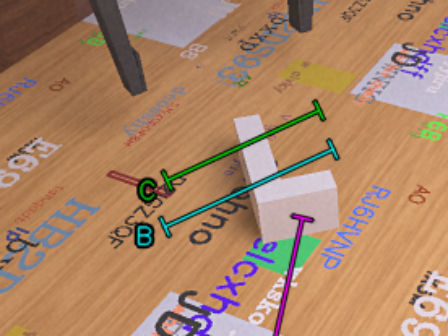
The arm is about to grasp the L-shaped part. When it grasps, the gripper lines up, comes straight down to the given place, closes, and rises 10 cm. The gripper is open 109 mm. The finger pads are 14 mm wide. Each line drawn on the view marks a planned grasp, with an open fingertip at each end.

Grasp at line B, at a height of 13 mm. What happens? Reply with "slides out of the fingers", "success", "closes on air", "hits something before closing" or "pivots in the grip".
success
